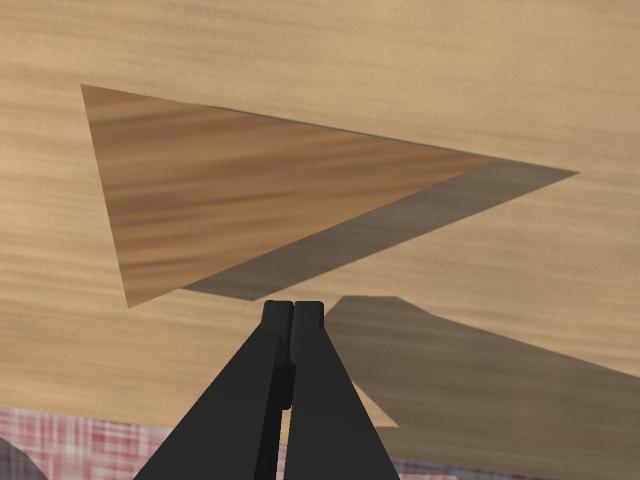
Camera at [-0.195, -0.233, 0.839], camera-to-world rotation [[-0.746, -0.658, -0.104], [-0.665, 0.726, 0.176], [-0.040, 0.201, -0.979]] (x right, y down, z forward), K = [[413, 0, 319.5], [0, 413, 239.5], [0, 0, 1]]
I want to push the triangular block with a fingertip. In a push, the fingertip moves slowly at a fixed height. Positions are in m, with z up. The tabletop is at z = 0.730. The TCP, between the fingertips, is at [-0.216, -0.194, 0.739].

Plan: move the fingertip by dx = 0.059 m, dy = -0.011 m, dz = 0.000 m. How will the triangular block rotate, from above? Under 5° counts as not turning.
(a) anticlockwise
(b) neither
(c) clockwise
c
